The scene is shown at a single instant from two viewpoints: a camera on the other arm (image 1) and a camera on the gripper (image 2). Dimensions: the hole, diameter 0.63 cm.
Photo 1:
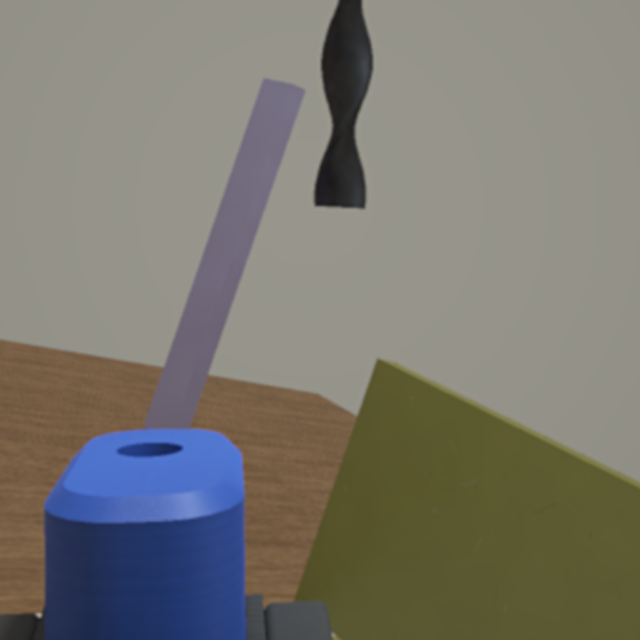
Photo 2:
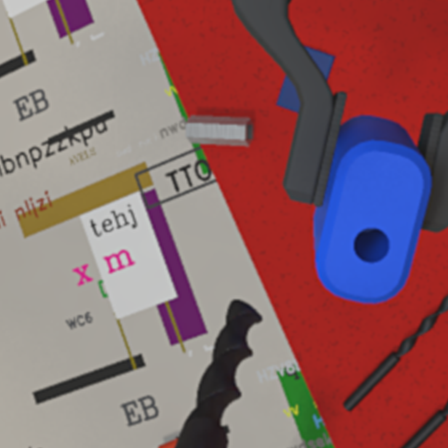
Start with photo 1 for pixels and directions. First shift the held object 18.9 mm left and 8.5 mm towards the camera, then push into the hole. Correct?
No. Tilt the held object's rear end 4° left, pivoting on its leading end. Then make that move, and push it straight in.
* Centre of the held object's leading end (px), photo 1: (339, 207)
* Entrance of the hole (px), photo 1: (149, 449)
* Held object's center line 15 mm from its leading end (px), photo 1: (347, 63)
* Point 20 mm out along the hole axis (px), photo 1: (147, 236)
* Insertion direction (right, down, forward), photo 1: [0.01, 1.00, -0.02]
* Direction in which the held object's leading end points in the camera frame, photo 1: [-0.05, 1.00, -0.02]
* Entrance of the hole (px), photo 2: (371, 245)
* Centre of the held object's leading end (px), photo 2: (246, 311)
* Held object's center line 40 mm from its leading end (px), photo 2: (207, 428)
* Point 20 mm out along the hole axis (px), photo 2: (381, 282)
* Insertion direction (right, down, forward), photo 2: [0.00, -0.14, 0.99]
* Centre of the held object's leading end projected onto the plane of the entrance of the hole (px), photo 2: (252, 265)
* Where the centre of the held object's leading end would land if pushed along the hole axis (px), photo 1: (342, 426)
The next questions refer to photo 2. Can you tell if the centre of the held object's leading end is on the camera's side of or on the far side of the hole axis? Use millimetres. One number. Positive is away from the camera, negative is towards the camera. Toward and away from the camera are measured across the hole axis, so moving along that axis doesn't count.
2.4
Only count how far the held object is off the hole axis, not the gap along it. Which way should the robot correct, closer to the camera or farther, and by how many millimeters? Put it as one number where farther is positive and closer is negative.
-2.4 mm
